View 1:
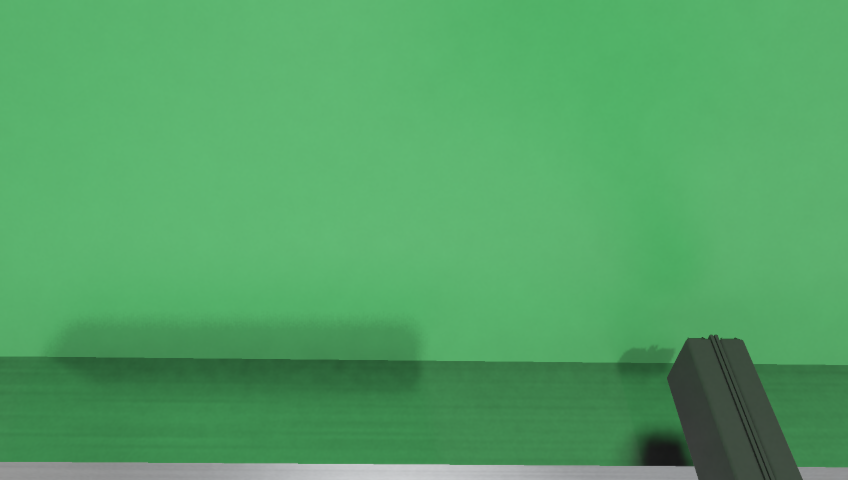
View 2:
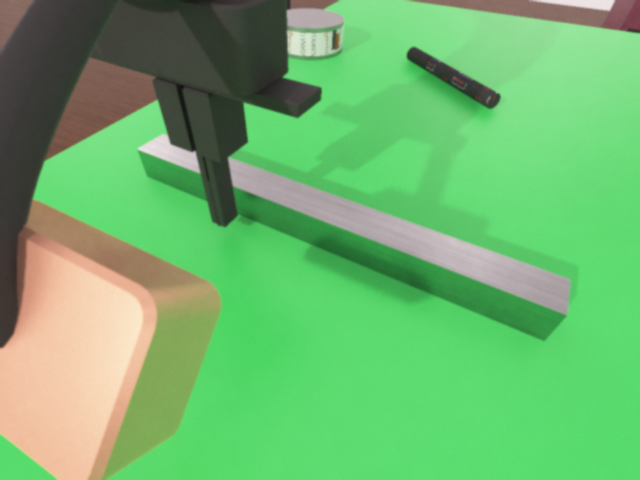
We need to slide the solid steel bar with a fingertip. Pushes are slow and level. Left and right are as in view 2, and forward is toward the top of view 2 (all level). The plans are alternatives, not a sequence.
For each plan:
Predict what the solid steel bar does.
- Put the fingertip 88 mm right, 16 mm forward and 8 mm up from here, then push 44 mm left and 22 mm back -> It slides along with almost no turn.
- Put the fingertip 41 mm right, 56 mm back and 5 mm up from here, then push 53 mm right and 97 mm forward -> It slides, and turns counterclockwise by about 25° (seen from above).
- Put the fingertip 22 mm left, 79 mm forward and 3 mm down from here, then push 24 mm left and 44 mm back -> It slides, and turns counterclockwise by about 15° (seen from above).
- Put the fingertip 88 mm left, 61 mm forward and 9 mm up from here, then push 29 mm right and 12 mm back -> It slides along with almost no turn.
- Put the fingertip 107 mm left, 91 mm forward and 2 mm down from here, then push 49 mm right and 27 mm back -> It slides along with almost no turn.
